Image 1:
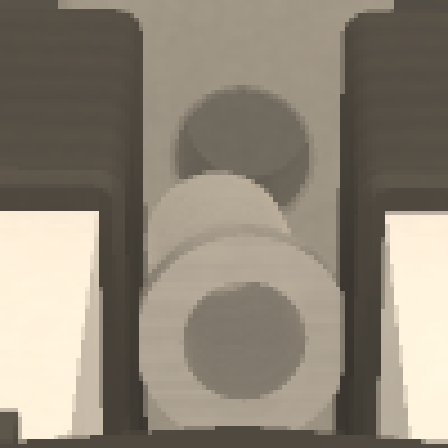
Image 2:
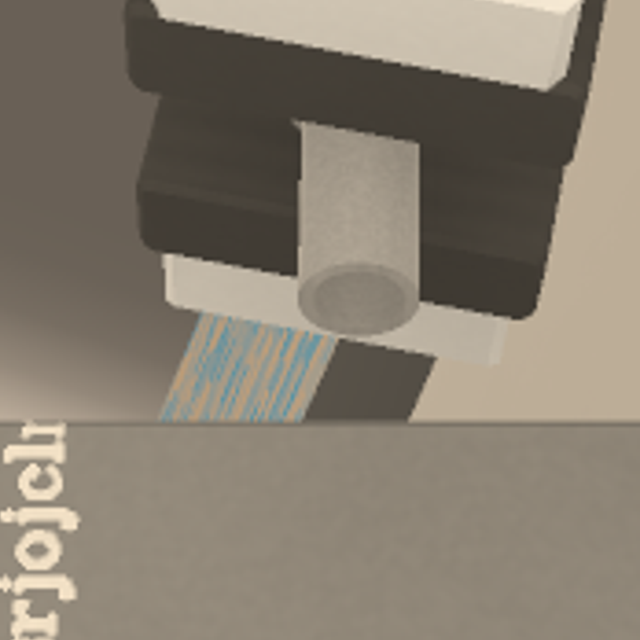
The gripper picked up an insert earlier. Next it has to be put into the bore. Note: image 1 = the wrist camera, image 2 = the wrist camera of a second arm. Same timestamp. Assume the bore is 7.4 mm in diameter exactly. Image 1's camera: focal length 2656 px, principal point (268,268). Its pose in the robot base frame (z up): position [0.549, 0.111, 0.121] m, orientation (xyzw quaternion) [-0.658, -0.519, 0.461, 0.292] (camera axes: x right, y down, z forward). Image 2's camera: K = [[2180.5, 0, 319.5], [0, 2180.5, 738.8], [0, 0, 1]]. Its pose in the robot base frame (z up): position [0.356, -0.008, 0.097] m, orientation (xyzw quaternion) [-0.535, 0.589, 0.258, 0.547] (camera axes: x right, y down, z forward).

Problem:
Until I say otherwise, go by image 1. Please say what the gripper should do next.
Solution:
Tilt the insert's tail end 6° left, pivoting on its tip. Move the insert 1 mm right and 2 mm up in the image. Then guide it straight in.
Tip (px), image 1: (216,241)
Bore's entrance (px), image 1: (242,157)
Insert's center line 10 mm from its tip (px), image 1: (232,296)
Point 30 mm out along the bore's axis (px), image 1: (221,299)
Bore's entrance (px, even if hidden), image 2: (328,498)
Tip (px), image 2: (358,300)
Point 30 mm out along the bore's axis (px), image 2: (328,49)
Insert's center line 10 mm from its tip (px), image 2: (360,163)
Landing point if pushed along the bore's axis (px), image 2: (360,492)
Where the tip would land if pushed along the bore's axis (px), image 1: (225,188)
